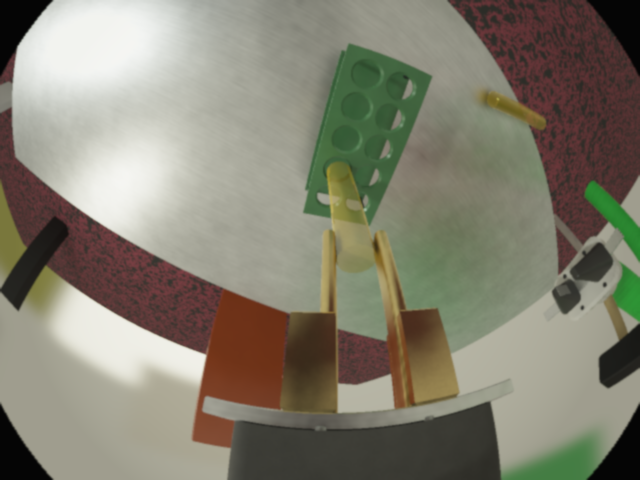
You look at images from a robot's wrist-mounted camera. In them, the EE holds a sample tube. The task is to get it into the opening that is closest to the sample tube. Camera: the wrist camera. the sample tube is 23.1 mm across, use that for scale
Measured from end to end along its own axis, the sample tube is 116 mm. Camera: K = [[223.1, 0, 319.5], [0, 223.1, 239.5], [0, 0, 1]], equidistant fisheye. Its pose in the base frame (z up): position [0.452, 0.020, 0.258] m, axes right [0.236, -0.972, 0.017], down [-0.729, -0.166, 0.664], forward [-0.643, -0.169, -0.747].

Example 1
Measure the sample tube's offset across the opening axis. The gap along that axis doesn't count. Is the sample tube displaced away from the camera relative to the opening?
Yes
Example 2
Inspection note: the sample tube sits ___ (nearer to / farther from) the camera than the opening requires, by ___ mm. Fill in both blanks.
Farther from, 2 mm
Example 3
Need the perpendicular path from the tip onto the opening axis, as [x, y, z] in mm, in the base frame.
[1.5, 1.5, 0.0]
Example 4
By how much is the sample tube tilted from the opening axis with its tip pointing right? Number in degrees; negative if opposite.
0
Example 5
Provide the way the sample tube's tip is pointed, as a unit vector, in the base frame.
[0.00, 0.00, -1.00]
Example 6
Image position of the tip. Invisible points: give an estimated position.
[338, 171]
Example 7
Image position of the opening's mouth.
[337, 169]
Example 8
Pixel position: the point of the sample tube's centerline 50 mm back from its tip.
[344, 197]
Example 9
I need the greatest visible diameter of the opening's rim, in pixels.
25 px
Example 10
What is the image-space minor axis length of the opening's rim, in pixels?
23 px
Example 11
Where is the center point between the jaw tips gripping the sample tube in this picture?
[354, 240]
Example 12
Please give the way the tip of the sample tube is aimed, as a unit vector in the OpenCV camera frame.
[-0.02, -0.66, 0.75]
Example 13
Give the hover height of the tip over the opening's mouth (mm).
1 mm
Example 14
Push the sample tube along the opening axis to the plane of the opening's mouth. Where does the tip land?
[338, 171]
